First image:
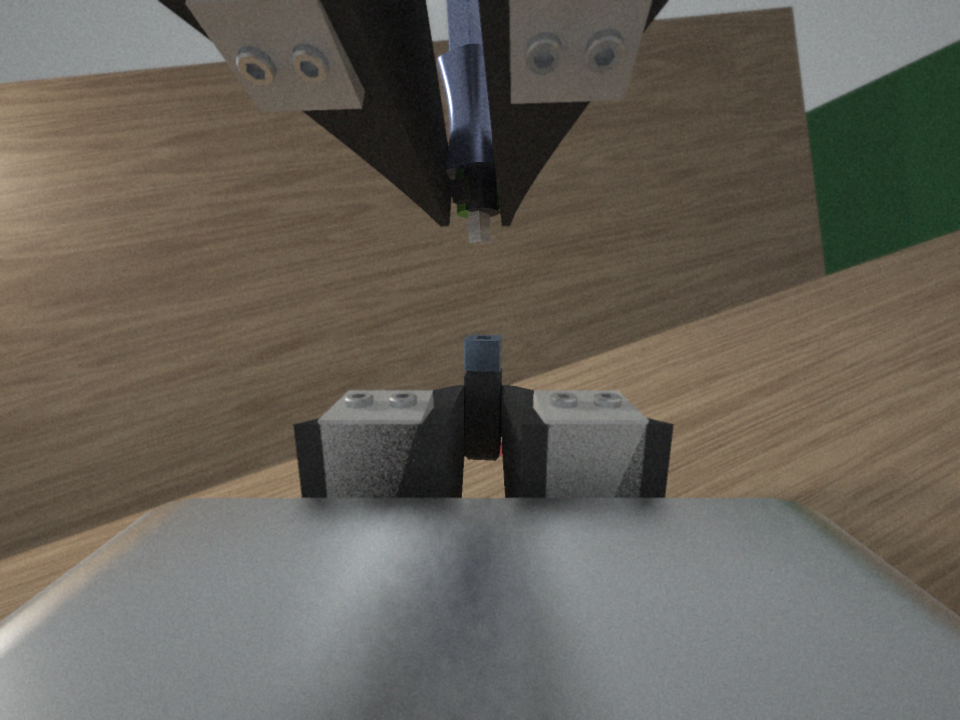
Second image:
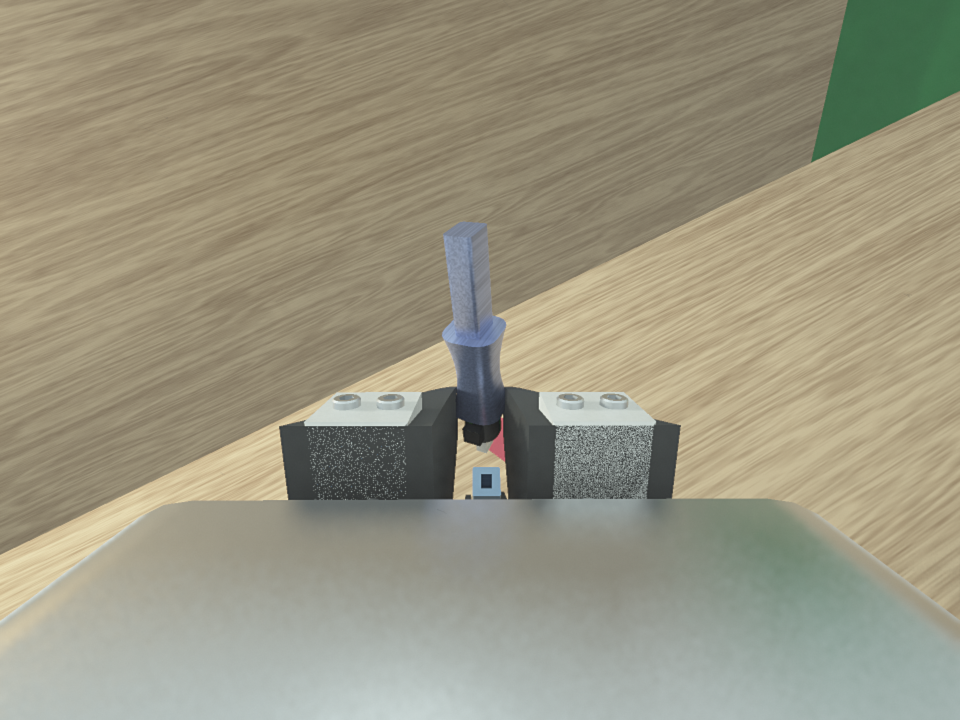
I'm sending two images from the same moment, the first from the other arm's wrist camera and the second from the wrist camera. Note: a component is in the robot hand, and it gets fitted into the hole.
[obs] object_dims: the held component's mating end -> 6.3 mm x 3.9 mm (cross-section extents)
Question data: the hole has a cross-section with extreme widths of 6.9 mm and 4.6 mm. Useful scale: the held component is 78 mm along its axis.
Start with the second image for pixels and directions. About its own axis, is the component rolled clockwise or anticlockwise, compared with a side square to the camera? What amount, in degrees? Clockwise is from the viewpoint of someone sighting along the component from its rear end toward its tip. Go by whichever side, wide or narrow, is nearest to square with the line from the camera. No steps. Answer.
27° clockwise

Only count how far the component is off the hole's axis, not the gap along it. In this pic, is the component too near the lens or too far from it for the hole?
Too near

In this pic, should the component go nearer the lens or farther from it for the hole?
Farther

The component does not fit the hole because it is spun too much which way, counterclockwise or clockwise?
clockwise

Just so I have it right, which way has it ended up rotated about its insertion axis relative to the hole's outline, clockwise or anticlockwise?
Clockwise

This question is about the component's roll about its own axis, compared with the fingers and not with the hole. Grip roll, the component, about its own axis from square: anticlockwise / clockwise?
clockwise

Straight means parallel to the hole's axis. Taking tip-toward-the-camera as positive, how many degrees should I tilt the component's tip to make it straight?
-5 degrees

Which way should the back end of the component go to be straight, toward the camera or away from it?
Toward the camera, by 5°.

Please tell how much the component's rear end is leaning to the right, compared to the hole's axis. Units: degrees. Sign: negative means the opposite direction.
-4

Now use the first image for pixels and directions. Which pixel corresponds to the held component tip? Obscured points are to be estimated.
[480, 243]

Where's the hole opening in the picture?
[483, 337]

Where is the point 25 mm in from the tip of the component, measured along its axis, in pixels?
[475, 155]

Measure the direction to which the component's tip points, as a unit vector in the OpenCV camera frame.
[0.06, 0.99, 0.12]

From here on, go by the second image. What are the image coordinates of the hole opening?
[486, 481]

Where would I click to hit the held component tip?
[485, 446]

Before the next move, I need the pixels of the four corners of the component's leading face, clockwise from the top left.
[483, 438], [493, 441], [486, 453], [476, 450]

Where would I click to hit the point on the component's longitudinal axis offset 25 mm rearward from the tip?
[480, 393]

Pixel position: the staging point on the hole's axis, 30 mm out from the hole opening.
[487, 434]

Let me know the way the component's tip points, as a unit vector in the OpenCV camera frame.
[0.07, 0.81, 0.59]

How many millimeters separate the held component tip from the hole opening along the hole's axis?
29 mm

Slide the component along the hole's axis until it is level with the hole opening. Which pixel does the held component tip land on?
[484, 490]

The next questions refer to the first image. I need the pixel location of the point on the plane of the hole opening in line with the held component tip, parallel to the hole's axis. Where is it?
[480, 339]
